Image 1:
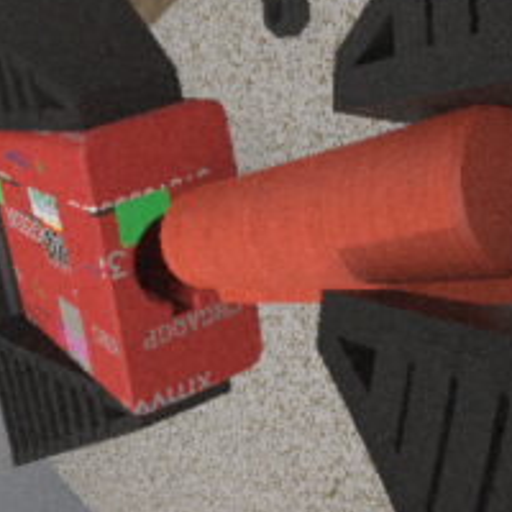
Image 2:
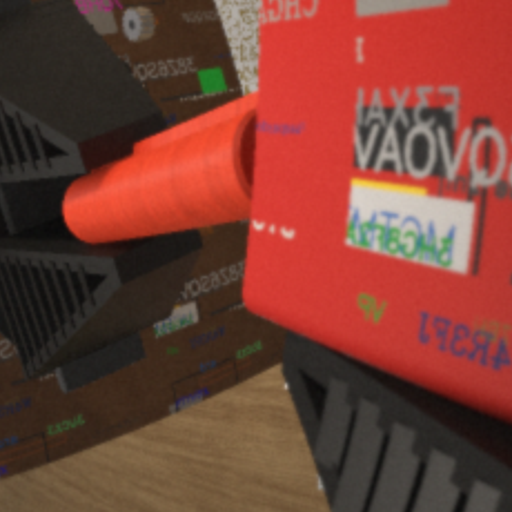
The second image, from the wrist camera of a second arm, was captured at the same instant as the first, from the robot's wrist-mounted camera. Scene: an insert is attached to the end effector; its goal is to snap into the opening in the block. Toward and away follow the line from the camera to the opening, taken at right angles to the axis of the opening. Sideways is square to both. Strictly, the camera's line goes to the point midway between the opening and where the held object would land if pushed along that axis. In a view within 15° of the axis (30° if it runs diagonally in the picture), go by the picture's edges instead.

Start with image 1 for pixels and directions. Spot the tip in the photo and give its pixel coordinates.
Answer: [203, 237]
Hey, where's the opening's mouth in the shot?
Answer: [176, 257]
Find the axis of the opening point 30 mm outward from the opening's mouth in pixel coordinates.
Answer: [301, 312]
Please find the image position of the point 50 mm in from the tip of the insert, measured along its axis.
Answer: [475, 193]
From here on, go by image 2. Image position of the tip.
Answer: [277, 157]
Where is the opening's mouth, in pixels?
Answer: [330, 119]
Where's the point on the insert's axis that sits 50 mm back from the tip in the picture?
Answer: [103, 206]
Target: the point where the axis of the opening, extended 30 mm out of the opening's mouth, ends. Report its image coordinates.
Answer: [189, 113]
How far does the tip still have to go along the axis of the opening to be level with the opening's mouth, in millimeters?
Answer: 9.2 mm
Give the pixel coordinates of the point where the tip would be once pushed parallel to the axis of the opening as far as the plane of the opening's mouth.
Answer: [328, 163]
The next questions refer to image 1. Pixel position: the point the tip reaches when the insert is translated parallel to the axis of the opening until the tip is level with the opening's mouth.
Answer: [170, 225]
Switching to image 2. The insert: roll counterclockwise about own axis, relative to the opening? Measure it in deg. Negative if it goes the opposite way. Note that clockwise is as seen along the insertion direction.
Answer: 9
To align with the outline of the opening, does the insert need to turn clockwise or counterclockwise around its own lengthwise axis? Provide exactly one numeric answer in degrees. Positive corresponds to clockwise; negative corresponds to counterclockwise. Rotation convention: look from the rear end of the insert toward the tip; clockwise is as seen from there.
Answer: 9
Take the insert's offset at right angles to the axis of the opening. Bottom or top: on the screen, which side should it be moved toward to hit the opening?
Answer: top
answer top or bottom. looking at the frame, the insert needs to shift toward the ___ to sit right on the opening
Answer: top
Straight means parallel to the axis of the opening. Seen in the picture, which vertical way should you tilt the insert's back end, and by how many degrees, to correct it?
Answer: Up, 15°
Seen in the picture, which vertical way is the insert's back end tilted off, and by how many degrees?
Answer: Down, 15°
